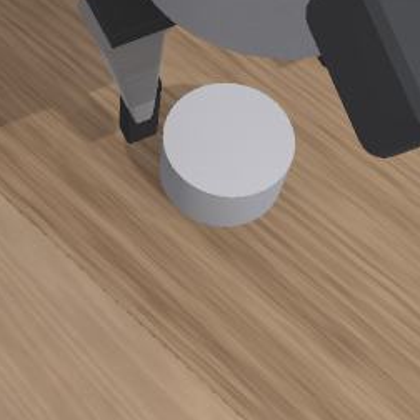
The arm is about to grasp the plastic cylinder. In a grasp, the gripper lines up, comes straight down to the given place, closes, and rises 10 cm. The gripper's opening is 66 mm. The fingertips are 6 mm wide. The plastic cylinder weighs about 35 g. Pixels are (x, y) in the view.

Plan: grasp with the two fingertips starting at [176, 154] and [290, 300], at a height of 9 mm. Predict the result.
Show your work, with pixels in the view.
Way in: a finger hits the plastic cylinder at [166, 118].
Answer: A finger hits the plastic cylinder on the way in.
